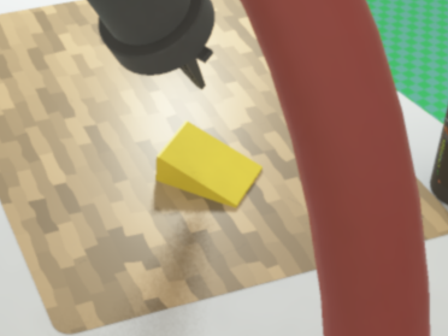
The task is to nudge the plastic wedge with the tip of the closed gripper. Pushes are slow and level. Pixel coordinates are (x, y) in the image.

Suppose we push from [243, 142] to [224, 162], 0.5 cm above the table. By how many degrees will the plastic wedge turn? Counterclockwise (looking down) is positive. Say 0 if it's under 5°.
-14
